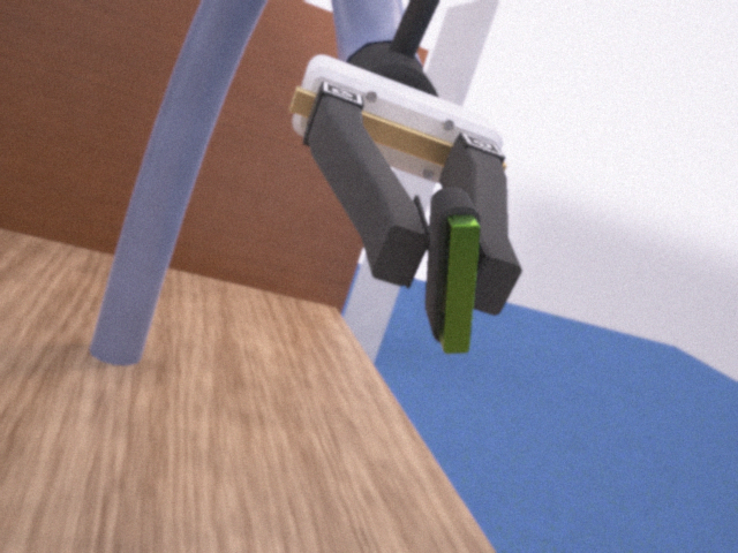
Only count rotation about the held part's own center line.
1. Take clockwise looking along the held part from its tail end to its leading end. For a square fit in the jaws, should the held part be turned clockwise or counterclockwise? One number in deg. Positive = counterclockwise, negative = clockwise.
20
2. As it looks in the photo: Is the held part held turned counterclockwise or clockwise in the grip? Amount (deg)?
Counterclockwise, 20°
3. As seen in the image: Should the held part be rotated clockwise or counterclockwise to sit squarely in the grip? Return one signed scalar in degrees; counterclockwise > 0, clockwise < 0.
-20
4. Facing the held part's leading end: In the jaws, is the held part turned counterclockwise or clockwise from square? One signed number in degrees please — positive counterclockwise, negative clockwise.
20
